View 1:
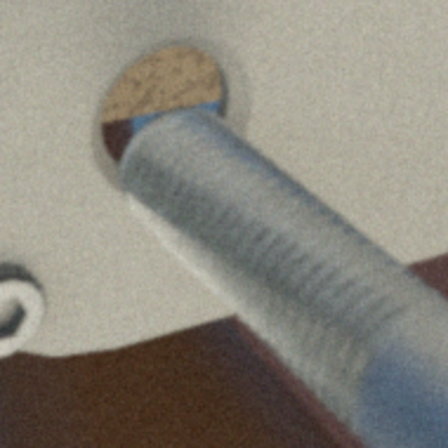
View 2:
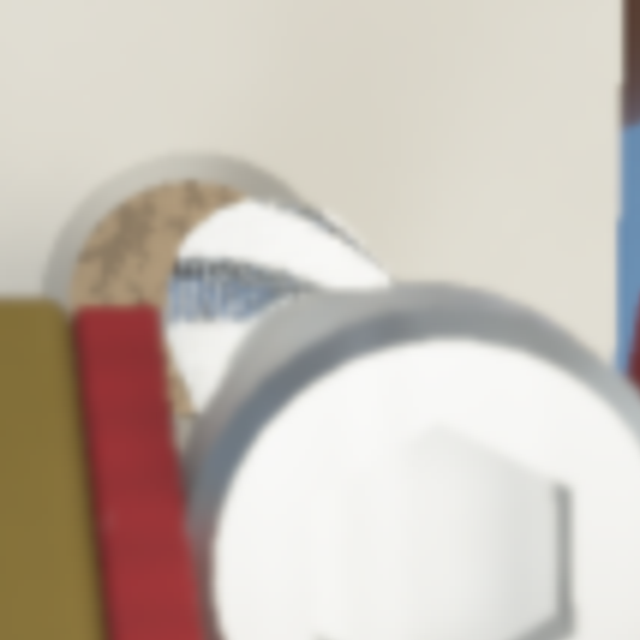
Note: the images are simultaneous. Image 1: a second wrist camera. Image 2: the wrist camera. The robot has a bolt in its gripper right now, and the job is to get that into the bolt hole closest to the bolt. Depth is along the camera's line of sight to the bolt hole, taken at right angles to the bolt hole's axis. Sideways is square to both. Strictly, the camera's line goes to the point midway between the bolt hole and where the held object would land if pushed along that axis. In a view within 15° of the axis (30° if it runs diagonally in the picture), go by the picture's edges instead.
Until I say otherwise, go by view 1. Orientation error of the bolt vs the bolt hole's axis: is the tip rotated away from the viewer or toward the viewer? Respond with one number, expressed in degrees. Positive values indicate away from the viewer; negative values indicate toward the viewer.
2
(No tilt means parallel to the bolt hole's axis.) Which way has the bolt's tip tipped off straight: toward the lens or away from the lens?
Away from the lens, by 2°.
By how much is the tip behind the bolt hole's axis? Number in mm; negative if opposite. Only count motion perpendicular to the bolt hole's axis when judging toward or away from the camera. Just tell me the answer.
2
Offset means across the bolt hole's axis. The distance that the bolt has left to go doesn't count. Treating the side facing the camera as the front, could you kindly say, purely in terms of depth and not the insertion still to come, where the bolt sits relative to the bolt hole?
Behind it
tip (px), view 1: x=174, y=161
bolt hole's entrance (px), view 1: x=174, y=118
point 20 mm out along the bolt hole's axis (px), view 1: x=329, y=270
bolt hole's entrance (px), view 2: x=191, y=304
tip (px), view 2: x=270, y=304
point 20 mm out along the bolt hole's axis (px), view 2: x=259, y=376
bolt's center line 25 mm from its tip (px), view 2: x=330, y=396
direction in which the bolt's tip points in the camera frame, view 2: [0.02, -0.22, 0.98]
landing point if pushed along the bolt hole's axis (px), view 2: x=268, y=303
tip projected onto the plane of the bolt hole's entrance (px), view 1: x=171, y=159
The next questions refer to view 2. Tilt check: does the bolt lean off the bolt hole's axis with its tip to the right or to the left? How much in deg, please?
3 degrees right
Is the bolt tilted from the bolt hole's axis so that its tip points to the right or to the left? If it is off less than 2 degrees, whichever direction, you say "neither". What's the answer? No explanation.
right
